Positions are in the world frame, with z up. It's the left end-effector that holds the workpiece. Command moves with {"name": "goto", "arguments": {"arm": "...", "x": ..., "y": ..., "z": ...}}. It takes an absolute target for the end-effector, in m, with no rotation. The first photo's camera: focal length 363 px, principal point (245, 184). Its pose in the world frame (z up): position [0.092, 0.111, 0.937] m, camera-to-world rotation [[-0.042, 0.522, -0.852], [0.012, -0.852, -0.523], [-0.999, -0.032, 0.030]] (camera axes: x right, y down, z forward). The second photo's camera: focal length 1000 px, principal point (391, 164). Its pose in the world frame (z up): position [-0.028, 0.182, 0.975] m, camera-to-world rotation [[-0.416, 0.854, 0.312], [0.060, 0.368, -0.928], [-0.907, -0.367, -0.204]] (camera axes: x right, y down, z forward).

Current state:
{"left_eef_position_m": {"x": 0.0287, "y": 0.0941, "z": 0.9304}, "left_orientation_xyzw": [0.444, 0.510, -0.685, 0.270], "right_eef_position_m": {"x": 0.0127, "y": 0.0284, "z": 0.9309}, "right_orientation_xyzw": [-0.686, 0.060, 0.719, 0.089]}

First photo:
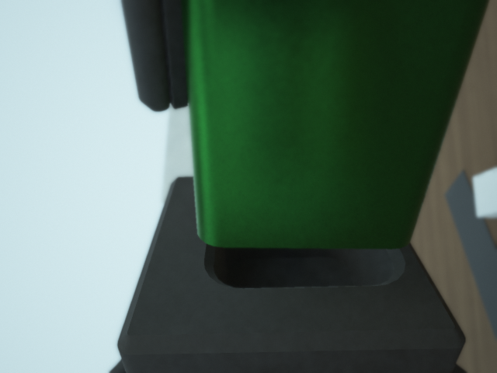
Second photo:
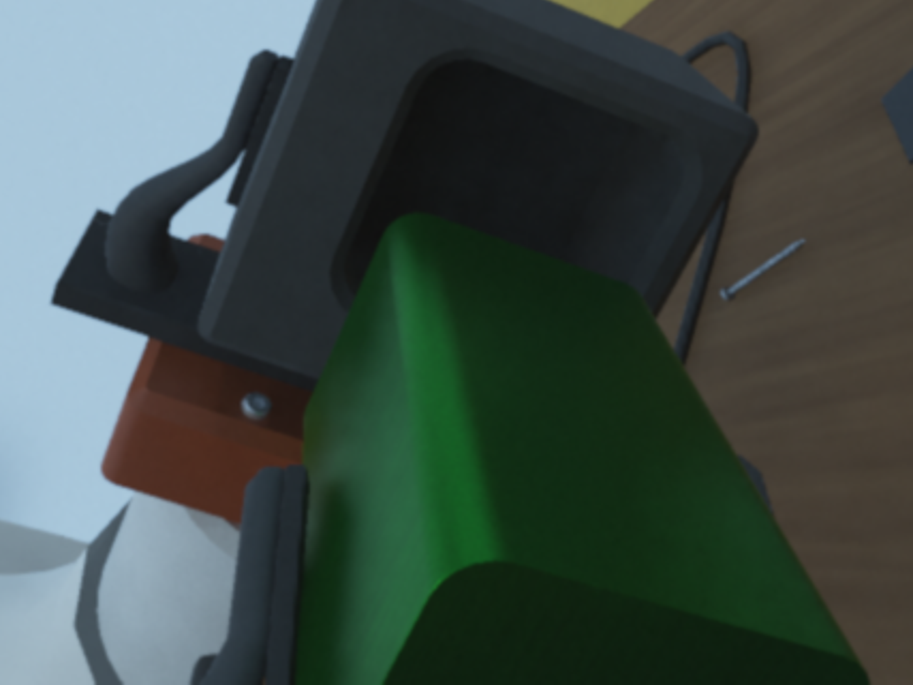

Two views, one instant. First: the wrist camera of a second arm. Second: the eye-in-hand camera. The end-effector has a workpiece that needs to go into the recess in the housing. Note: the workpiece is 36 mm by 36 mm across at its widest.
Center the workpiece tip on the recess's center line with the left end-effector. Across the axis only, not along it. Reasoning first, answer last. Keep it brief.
Now at {"x": 0.0287, "y": 0.0941, "z": 0.9304}
Move by {"x": -0.0132, "y": 0.0001, "z": -0.0020}
x: 0.0287 - 0.0132 = 0.0155
y: 0.0941 + 0.0001 = 0.0942
z: 0.9304 - 0.0020 = 0.9284
So: {"name": "goto", "arguments": {"arm": "left", "x": 0.0155, "y": 0.0942, "z": 0.9284}}
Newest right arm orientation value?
[-0.686, 0.060, 0.719, 0.089]
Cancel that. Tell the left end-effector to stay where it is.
{"name": "goto", "arguments": {"arm": "left", "x": 0.0287, "y": 0.0941, "z": 0.9304}}
